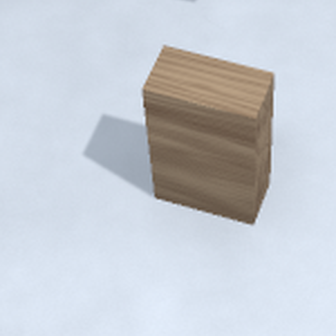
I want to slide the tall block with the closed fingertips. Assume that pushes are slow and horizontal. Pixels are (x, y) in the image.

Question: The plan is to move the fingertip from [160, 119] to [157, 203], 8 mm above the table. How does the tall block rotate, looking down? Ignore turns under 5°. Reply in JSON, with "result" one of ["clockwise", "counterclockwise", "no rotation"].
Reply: {"result": "counterclockwise"}
